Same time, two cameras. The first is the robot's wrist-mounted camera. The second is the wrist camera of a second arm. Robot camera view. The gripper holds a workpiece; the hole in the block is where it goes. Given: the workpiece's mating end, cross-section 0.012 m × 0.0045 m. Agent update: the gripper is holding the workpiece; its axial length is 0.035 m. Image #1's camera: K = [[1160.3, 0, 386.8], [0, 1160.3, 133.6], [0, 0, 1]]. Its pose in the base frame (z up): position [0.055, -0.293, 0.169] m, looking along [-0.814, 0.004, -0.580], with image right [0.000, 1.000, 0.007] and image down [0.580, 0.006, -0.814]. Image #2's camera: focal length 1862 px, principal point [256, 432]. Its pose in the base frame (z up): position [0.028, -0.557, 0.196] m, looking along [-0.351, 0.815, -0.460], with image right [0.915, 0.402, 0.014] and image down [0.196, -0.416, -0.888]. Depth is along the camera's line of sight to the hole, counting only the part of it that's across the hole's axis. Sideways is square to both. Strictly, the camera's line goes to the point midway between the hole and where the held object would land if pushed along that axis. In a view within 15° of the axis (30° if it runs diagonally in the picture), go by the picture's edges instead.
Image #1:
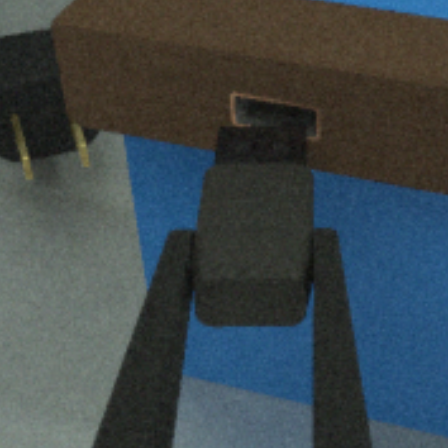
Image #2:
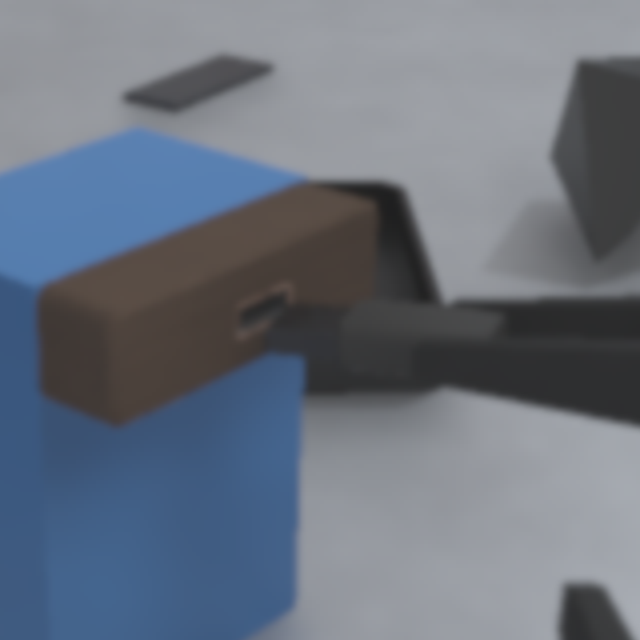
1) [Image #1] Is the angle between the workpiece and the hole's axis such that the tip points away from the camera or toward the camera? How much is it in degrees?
14° away
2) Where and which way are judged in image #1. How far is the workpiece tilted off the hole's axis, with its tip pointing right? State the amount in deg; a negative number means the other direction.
-14
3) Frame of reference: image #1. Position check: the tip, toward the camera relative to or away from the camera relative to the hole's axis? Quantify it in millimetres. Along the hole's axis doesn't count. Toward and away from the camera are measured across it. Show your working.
Image #1: tip at [263, 139], hole at [275, 116]
Image #2: tip at [277, 327], hole at [262, 310]
Let g be the gap along the axis, d the offset away from image #1's camera, and s the offset to the right in image #1
s ≈ 0.3 mm
In image #1 it looks 3.5 mm out along the axis: 0.65 g + 0.76 d = 3.5
In image #2 it looks 1.7 mm across the axis (down is positive): 1.0 d = 1.7
Solving: g = 3.4 mm, d = 1.7 mm
Answer: 1.7 mm away
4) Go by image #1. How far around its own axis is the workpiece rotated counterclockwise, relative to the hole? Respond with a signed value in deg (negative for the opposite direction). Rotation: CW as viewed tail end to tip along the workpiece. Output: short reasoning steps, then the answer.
Across its tip, its midline runs from [219, 139] to [307, 139]
Matched to the hole, that would run from [219, 139] to [307, 138]
So it's rolled about 1° clockwise
Answer: -1
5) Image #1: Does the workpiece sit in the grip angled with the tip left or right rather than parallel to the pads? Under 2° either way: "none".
none
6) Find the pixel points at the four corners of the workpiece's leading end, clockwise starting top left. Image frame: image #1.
[218, 125], [306, 125], [307, 153], [220, 153]
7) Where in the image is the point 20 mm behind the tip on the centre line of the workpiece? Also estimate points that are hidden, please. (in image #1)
[256, 223]
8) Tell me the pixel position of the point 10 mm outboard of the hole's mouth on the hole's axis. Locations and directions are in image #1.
[248, 157]
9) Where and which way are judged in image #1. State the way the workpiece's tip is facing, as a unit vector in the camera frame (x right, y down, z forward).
[-0.05, -0.51, 0.86]
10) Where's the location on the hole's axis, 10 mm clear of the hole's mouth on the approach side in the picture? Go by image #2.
[312, 328]
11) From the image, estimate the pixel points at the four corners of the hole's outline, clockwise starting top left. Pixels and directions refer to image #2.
[237, 308], [287, 285], [286, 312], [237, 336]
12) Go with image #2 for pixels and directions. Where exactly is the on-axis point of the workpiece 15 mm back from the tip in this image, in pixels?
[368, 335]
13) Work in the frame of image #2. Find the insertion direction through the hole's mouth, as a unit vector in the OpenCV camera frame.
[-0.76, -0.31, 0.57]
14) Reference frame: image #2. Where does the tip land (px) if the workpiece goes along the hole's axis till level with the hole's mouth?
[260, 321]
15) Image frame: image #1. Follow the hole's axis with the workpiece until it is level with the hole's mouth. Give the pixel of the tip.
[272, 125]
